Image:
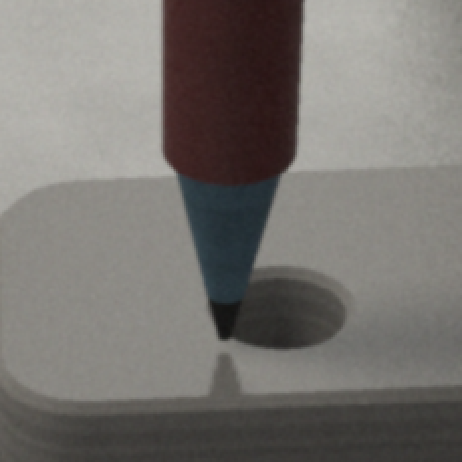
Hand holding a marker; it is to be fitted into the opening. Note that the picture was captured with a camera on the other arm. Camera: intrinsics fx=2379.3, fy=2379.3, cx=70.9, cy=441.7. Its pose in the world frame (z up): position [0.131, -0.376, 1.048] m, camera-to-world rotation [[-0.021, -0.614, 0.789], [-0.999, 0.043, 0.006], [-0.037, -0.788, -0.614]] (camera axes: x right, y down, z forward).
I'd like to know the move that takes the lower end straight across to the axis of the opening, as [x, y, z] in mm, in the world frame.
[7.0, -6.7, 0.0]
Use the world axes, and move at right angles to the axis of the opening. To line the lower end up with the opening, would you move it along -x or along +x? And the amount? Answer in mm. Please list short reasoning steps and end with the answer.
Move right ≈ 6.0 mm, along [-0.09, -1.00, 0.00]
Move to the far side ≈ 7.6 mm, along [1.00, -0.09, 0.00]
x: 6.0 × -0.09 + 7.6 × 1.0 = 7.1 mm
So: 7.1 mm +x
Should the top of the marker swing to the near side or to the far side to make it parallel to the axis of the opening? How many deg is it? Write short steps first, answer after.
If it were straight, the marker would be seen about 55° from end-on
It's seen about 53° from end-on
Its top leans 55 - 53 = 2° to the near side, so its lower end points to the far side
So: 2° to the far side
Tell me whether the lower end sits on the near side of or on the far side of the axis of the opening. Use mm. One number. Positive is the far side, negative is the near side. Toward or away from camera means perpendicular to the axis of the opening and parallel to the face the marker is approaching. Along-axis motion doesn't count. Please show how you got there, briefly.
Lower end at (224, 337), opening at (281, 306)
Gap along the axis ≈ 1.3 mm
Pushed straight in, it lands at (224, 347)
Its miss has a component of 40.9 px to the near side
Scale that way ≈ 5.38 px/mm
Offset = 40.9 / 5.38 = 7.6 mm
So: -7.6
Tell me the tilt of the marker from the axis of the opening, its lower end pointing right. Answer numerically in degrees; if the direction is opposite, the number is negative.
-1
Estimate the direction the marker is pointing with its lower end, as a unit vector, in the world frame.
[0.04, 0.02, -1.00]
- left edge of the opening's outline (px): (216, 306)
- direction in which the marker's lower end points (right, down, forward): [0.02, 0.77, 0.64]
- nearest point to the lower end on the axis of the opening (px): (281, 297)
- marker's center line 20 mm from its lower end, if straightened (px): (224, 175)
